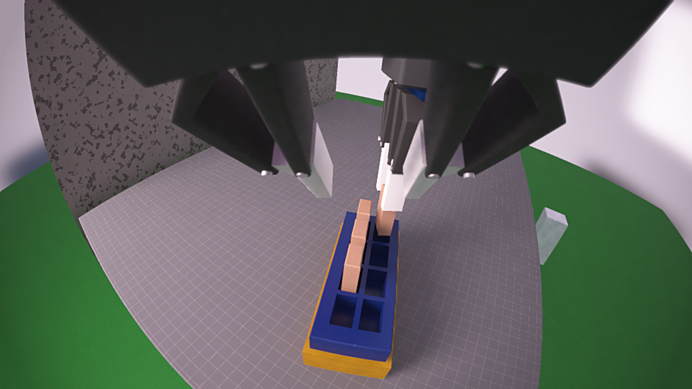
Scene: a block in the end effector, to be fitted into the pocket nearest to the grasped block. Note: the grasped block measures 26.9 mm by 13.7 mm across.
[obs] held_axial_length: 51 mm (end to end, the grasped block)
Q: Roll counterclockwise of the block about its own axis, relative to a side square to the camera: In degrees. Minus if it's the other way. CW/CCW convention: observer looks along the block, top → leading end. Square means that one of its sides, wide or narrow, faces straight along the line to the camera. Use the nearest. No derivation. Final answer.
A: 16
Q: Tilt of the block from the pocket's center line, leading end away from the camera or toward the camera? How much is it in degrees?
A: Toward, 2 degrees
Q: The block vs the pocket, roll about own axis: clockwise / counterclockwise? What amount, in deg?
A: Counterclockwise, 12 degrees
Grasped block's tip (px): [382, 228]
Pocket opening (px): [382, 232]
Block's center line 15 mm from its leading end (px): [384, 217]
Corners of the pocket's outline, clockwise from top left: [375, 222], [390, 225], [389, 243], [372, 240]
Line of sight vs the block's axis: 53 degrees
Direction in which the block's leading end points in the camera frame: [-0.09, 0.85, 0.52]
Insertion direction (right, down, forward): [-0.09, 0.83, 0.55]
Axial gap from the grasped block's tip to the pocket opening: 7.1 mm
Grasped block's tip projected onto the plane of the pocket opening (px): [381, 233]
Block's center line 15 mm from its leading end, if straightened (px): [384, 218]
